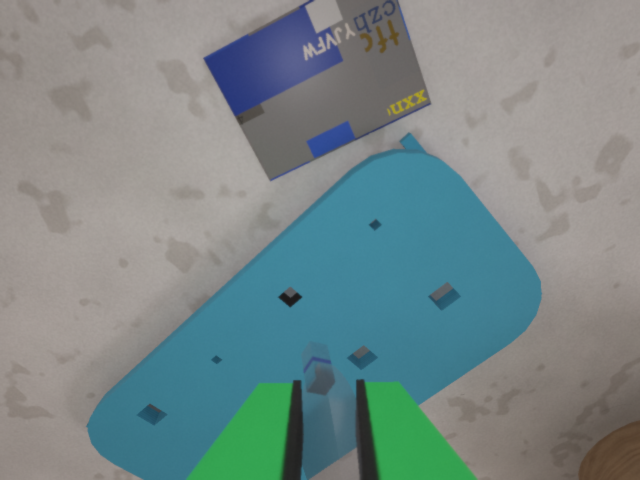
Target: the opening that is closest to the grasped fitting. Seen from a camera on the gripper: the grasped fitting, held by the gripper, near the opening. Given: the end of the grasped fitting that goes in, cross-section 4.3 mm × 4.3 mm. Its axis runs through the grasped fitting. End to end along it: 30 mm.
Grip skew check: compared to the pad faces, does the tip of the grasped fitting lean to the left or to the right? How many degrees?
Left, 9°
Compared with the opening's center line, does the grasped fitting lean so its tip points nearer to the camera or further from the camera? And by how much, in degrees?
Nearer, 8°
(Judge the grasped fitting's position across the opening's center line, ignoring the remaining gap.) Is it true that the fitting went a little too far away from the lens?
Yes
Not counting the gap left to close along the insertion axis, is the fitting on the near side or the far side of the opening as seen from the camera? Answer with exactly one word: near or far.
far
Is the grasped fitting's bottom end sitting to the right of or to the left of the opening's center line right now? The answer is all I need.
Right
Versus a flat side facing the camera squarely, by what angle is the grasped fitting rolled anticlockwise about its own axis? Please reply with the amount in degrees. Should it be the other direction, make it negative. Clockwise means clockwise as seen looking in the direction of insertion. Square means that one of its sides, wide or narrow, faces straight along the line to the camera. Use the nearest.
-33
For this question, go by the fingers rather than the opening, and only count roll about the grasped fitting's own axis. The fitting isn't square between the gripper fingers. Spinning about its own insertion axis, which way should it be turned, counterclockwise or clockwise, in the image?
counterclockwise
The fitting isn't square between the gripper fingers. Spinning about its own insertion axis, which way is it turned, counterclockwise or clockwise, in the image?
clockwise
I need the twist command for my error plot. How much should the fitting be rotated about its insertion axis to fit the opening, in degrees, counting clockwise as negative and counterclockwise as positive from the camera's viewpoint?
-21°
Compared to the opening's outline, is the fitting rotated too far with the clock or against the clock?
against
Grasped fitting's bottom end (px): (314, 349)
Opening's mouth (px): (290, 297)
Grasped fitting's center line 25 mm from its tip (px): (335, 465)
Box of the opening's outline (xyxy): [277, 286, 302, 307]
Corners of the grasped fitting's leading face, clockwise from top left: (309, 340), (327, 344), (318, 357), (301, 353)
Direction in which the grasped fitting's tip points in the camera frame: [-0.15, -0.54, 0.83]
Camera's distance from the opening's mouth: 10.1 cm
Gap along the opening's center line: 17.4 mm
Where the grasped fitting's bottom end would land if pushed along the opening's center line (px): (311, 303)
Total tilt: 10°
